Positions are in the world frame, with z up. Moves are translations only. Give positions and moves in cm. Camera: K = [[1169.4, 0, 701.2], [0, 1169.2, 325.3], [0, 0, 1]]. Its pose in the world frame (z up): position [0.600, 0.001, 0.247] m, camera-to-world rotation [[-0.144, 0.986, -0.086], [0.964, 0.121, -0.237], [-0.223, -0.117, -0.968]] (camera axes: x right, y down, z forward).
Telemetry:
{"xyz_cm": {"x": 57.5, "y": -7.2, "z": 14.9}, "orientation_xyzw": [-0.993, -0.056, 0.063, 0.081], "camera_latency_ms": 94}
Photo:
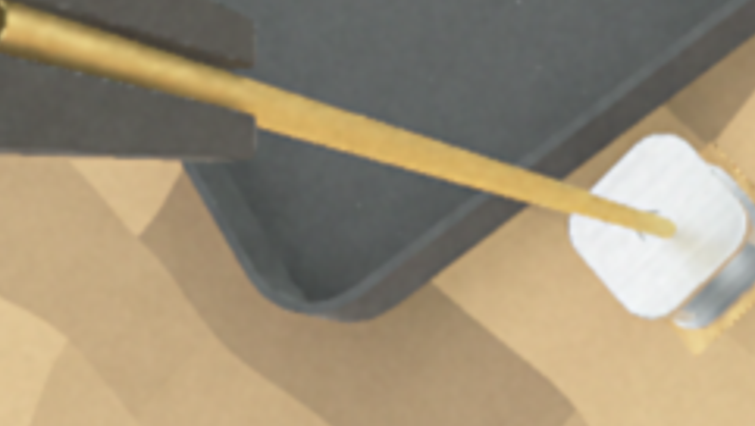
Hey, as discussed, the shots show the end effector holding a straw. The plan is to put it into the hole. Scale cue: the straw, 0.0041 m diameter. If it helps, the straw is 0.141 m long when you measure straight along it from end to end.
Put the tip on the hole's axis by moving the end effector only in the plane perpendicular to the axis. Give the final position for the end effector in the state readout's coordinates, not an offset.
{"x": 57.5, "y": -7.5, "z": 14.9}
